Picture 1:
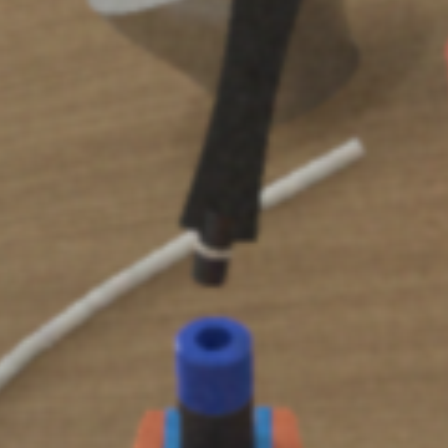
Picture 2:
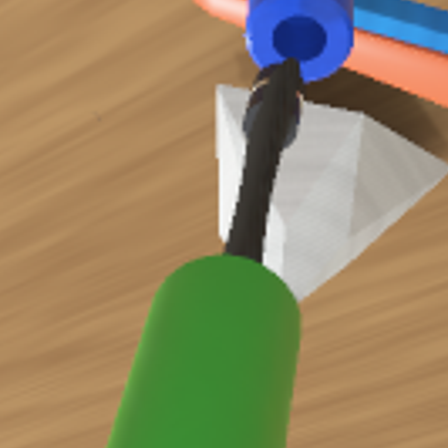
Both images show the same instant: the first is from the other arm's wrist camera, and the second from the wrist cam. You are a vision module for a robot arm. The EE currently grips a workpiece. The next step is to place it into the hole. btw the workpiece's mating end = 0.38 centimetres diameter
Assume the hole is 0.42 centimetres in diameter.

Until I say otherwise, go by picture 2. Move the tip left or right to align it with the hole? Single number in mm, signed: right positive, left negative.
+1
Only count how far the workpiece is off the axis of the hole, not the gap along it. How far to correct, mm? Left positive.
-1 mm
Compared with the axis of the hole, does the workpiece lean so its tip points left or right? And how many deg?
3° right
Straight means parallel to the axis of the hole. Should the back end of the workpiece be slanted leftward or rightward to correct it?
It should be slanted rightward.
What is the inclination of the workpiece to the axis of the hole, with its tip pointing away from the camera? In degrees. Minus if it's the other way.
+13
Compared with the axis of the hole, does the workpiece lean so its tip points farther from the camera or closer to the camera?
Farther
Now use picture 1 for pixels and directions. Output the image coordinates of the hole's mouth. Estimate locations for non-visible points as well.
[213, 338]
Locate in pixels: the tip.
[208, 278]
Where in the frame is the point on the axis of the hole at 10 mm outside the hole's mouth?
[210, 258]
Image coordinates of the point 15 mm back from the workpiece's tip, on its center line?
[234, 149]
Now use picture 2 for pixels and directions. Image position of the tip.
[279, 86]
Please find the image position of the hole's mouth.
[299, 39]
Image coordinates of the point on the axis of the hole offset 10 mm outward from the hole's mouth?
[295, 111]
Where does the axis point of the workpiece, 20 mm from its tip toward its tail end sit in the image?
[255, 190]
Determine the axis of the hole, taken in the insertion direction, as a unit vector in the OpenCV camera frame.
[-0.02, -0.54, 0.84]
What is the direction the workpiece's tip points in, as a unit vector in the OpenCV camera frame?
[0.01, -0.32, 0.95]
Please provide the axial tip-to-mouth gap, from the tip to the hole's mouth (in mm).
7
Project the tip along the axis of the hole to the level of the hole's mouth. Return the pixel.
[282, 39]
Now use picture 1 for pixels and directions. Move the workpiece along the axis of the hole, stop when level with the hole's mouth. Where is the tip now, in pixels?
[210, 331]
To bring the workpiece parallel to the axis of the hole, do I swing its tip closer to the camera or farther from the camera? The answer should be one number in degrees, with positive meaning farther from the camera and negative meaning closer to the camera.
+5
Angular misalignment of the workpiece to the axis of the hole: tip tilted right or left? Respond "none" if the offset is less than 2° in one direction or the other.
Left
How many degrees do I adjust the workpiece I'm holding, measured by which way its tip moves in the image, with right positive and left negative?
13°
